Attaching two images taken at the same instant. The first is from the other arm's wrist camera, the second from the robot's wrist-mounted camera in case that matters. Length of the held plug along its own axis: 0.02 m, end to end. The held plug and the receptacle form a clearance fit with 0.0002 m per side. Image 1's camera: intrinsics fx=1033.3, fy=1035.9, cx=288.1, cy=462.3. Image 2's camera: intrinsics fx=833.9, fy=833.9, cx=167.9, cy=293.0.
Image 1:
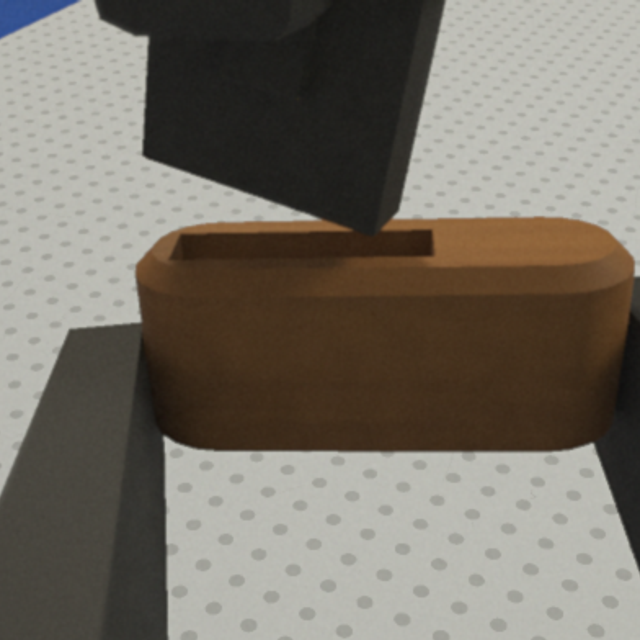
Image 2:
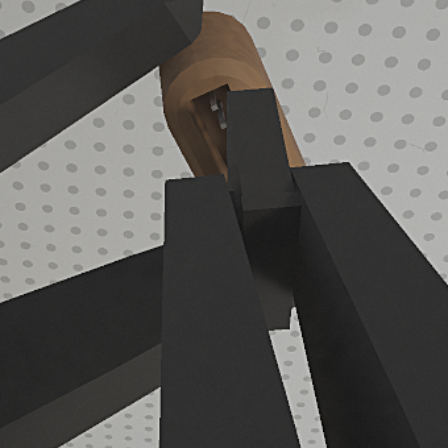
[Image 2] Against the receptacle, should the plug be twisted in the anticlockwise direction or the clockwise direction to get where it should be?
anticlockwise
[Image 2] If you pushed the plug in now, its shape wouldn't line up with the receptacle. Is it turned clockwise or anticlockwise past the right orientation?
It's turned clockwise past it.
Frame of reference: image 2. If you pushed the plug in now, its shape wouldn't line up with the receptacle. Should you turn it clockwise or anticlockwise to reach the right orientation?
Turn it anticlockwise.
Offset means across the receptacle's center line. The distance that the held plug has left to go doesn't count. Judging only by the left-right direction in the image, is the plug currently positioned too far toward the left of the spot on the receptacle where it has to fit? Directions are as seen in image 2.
No
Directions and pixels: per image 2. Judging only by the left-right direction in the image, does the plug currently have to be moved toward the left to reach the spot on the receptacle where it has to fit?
Yes
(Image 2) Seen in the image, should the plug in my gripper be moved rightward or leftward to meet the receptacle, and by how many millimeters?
Leftward, 1.5 mm
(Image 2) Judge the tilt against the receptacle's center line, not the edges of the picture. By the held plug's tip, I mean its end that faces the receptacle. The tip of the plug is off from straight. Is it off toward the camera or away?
toward
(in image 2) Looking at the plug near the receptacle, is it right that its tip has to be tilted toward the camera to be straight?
No
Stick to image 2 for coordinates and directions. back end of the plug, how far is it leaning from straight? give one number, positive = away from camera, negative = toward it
+11.8°
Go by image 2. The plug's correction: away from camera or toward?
Away from the camera.
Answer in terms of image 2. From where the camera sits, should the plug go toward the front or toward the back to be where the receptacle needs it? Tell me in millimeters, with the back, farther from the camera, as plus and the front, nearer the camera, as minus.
+3.1 mm
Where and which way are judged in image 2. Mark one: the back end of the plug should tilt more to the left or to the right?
right
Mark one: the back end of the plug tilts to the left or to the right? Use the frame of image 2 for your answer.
left
